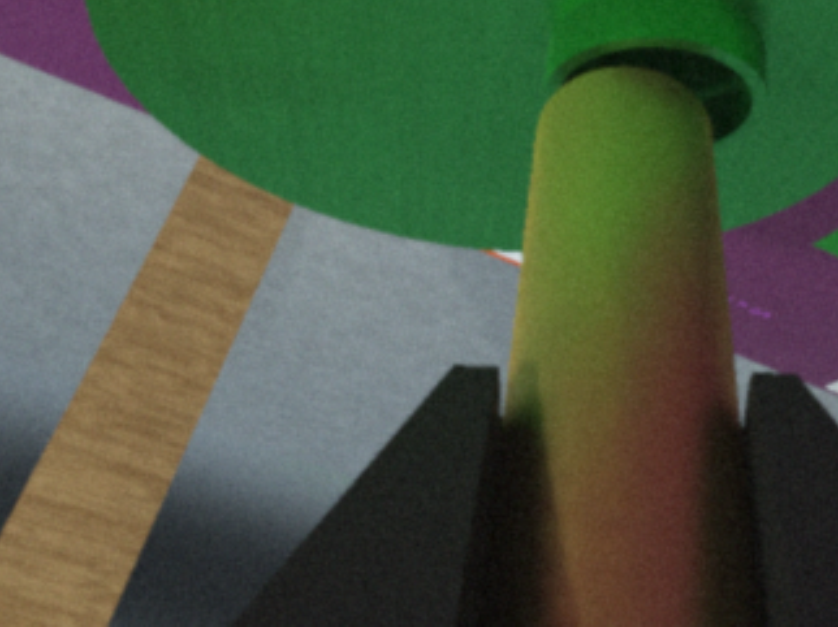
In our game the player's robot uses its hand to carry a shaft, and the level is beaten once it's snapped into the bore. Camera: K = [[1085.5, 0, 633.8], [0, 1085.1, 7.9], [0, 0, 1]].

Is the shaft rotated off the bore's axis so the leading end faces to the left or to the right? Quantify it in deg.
Left, 2°

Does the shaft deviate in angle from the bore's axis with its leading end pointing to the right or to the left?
Left

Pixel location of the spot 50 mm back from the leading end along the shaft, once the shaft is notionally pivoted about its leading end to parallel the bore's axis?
[604, 606]

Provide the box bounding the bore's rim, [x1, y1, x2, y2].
[558, 46, 752, 152]

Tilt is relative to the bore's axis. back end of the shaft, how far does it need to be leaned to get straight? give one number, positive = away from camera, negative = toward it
+20°

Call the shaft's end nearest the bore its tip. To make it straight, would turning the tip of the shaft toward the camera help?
Yes

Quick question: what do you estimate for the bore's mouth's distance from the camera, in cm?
12.9 cm

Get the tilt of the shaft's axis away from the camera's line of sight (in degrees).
38°

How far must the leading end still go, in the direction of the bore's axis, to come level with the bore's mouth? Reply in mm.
3.0 mm

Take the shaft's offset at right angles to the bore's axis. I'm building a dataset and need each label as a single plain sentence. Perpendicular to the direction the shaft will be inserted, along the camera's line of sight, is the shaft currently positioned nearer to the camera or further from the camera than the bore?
It is positioned further from the camera.

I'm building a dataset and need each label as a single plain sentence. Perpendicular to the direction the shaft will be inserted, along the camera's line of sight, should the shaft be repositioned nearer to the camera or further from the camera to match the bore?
It should be repositioned nearer to the camera.

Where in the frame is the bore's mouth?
[655, 103]

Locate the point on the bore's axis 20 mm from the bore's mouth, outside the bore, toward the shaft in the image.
[652, 260]

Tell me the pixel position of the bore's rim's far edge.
[653, 152]

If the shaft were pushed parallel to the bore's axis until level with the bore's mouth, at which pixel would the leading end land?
[625, 106]

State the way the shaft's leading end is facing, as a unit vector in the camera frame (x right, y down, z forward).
[0.00, -0.53, 0.85]

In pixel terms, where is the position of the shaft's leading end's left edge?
[555, 126]

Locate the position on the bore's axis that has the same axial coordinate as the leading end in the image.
[655, 125]

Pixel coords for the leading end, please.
[624, 128]
